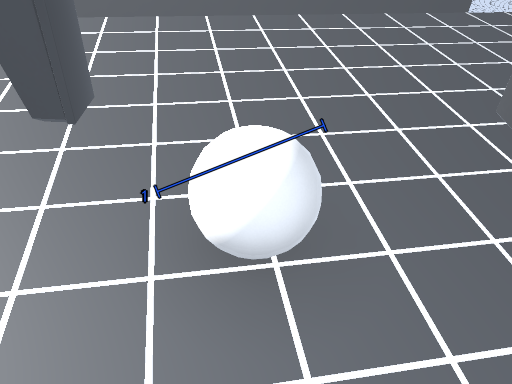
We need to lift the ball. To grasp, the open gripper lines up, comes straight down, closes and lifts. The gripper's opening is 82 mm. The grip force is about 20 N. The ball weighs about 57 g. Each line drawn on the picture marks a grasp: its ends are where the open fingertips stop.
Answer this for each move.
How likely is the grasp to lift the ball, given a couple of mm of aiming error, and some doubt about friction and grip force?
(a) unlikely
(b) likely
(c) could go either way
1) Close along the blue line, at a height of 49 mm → a
